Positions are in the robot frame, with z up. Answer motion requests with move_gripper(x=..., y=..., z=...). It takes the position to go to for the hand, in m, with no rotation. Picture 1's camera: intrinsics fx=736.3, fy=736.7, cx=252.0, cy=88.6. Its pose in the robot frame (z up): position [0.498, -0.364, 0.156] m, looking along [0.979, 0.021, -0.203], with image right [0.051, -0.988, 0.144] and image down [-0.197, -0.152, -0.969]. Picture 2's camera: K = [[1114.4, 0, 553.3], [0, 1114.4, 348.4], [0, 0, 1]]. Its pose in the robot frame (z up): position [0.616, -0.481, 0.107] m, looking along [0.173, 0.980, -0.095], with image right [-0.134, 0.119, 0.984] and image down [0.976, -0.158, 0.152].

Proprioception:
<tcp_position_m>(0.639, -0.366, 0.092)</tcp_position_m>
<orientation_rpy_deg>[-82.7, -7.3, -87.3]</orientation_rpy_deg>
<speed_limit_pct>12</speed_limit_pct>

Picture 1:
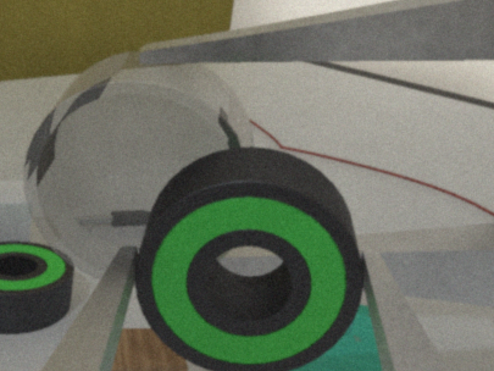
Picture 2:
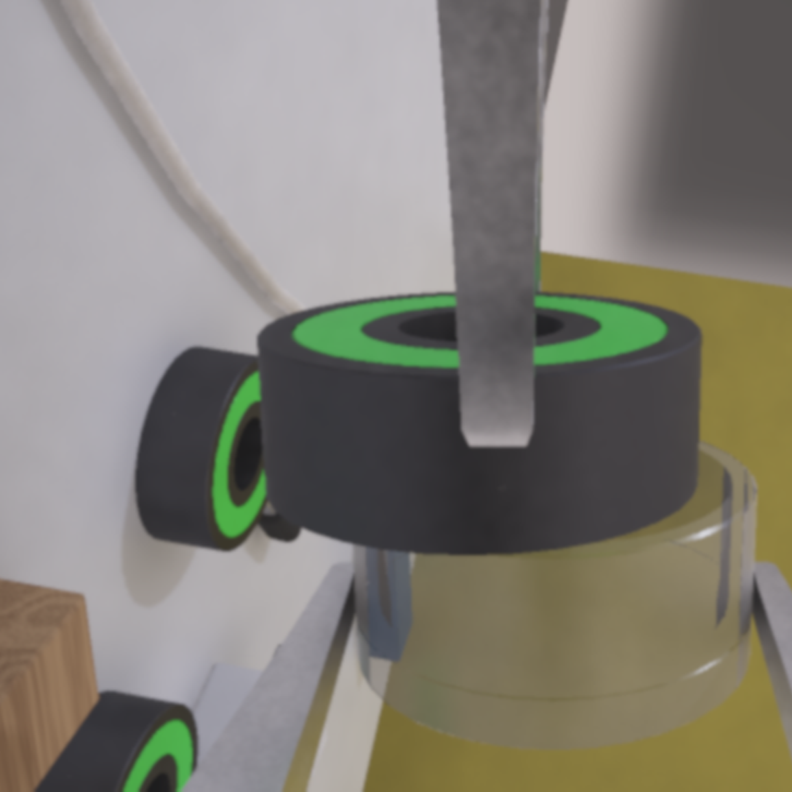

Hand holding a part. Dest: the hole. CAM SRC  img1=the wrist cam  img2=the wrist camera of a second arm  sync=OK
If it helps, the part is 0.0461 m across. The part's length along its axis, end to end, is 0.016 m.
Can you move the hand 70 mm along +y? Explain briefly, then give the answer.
Now at (0.639, -0.366, 0.092)
Move by (0.000, 0.070, 0.000)
x: 0.639 + 0.000 = 0.639
y: -0.366 + 0.070 = -0.296
z: 0.092 + 0.000 = 0.092
=> move_gripper(x=0.639, y=-0.296, z=0.092)
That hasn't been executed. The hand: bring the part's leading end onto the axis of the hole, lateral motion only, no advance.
move_gripper(x=0.637, y=-0.339, z=0.096)
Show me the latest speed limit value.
12%
